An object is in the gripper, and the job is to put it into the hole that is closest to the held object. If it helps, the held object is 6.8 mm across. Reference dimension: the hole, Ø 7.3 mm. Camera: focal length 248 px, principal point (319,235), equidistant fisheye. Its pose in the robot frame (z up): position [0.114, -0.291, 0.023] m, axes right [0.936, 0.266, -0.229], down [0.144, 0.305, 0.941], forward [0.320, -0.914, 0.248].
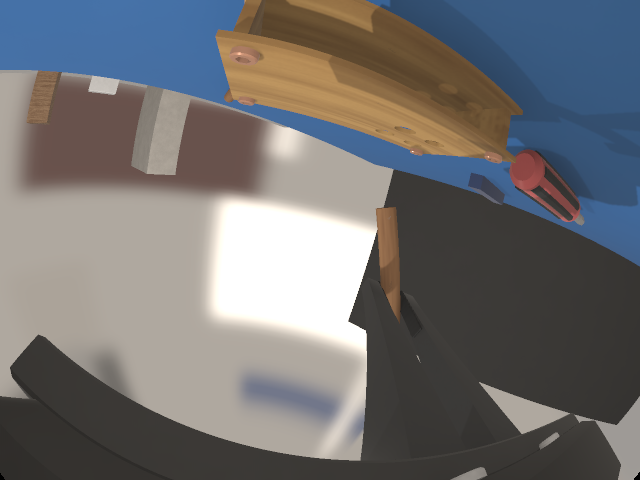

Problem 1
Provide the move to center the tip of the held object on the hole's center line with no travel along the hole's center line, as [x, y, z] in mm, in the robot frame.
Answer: [0.0, 0.1, 0.0]

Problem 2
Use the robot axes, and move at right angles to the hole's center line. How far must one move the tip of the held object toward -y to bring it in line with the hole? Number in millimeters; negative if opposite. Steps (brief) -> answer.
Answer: Move to the right ≈ 0.0 mm, along [0.84, 0.54, 0.00]
Move further from the camera ≈ -0.1 mm, along [0.54, -0.84, 0.00]
y: 0.0 × 0.54 + -0.1 × -0.84 = 0.1 mm
Answer: -0.1

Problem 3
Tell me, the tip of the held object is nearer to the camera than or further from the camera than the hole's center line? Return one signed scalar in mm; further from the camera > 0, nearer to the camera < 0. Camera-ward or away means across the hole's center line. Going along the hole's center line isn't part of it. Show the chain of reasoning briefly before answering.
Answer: Tip at (385,207), hole at (405,130)
Gap along the axis ≈ 26.5 mm
Pushed straight in, it lands at (405,130)
Its miss has a component of 0.0 px further from the camera
Scale that way ≈ 0.73 px/mm
Offset = 0.0 / 0.73 = 0.0 mm
Answer: 0.0

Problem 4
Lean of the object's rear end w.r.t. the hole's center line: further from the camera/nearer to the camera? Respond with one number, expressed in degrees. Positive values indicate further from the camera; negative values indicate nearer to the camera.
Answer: -2

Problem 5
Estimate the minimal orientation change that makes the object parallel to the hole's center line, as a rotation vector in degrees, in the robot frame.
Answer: [13, -16, 0]

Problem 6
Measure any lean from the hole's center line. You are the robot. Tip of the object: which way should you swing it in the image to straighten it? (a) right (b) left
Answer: a

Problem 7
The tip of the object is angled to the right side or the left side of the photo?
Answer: It is angled to the left side.

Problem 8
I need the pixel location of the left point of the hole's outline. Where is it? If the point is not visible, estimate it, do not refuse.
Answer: (394,127)

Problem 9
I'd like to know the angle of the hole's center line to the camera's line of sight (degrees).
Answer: 76 deg

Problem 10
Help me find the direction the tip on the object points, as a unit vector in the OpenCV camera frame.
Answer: [-0.10, -0.99, -0.12]
